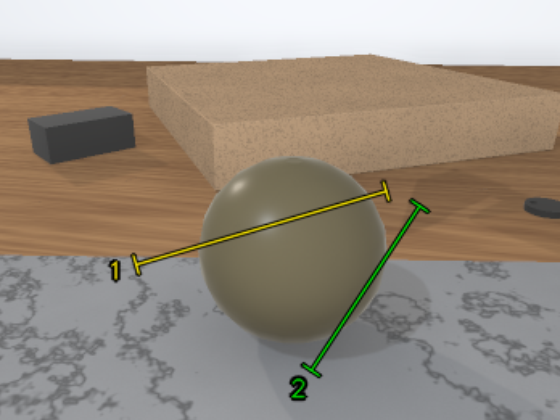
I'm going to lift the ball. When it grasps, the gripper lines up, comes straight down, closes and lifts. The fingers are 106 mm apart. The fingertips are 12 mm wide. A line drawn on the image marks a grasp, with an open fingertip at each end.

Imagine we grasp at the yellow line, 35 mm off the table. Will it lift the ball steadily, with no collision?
Yes.
